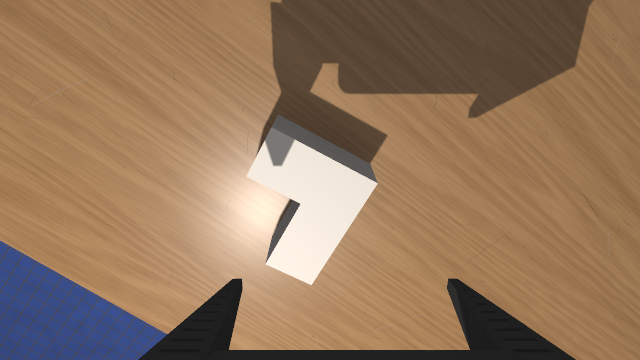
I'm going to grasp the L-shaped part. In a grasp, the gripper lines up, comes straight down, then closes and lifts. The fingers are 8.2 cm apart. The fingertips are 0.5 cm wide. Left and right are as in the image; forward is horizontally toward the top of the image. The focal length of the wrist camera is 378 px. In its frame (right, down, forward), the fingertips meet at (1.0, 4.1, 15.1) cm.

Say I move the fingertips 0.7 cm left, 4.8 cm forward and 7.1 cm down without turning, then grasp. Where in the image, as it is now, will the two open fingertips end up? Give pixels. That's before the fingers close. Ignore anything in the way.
(247, 125) and (402, 125)

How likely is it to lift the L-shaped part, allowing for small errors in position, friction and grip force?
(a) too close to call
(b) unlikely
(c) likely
b

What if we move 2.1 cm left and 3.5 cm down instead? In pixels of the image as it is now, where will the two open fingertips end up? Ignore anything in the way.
(212, 239) and (381, 239)

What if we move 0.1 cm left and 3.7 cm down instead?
(255, 237) and (422, 237)

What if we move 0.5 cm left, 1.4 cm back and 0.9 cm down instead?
(237, 297) and (425, 297)

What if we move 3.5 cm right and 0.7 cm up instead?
(330, 294) and (544, 294)

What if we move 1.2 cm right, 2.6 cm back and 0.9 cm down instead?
(276, 318) and (460, 318)
